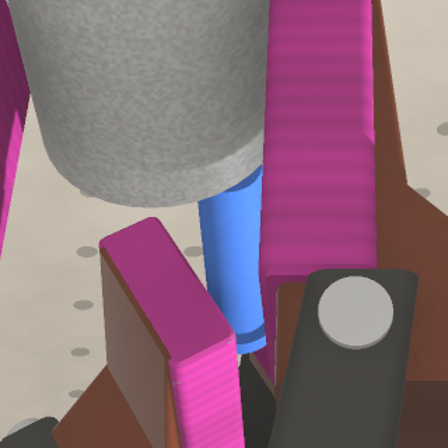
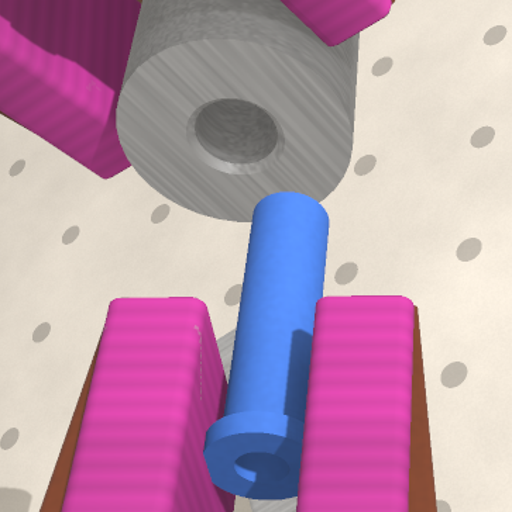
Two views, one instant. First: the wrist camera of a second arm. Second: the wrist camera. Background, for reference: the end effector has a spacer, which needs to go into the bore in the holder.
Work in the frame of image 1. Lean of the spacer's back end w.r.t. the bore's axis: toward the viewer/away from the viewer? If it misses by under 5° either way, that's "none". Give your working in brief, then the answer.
Leading end at (228, 166)
20 mm back along its center line: (237, 283)
If it were straight, that would be at (239, 282)
The difference has a component of 0.7 px toward the viewer
At about 7.22 px/mm, that's 0.7 / 7.22 = 0.1 mm
Its back end leans asin(0.1 / 20) = 0° that way
=> none
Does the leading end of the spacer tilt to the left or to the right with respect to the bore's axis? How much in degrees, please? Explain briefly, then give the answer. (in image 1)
Leading end at (228, 166)
20 mm back along its center line: (237, 283)
If it were straight, that would be at (239, 282)
The difference has a component of 2.1 px to the left
At about 8.84 px/mm, that's 2.1 / 8.84 = 0.2 mm
Its back end leans asin(0.2 / 20) = 1° that way, so its leading end points to the right
=> right, 1°
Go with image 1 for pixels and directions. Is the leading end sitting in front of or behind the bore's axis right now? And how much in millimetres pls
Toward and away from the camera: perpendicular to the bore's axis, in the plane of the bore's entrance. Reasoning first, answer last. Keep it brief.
Image 1: leading end at (228, 166), bore at (163, 114)
Image 2: leading end at (291, 220), bore at (235, 137)
Let g be the gap along the axis, d the offset away from image 1's camera, and s the offset to the right in image 1
s ≈ 5.6 mm
In image 1 it looks 6.2 mm out along the axis: 0.7 g - 0.72 d + 0.03 s = 6.2
In image 2 it looks 6.3 mm out along the axis: 0.66 g + 0.59 d - 0.46 s = 6.3
Solving: g = 11.2 mm, d = 2.5 mm
=> behind, 2.5 mm
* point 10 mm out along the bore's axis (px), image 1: (173, 183)
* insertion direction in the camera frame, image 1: [0.00, -0.72, -0.70]
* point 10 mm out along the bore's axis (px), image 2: (224, 210)
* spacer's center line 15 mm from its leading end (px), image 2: (276, 346)
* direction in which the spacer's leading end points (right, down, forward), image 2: [0.01, -0.80, 0.59]
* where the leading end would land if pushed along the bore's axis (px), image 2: (299, 137)
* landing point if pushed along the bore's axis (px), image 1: (220, 88)
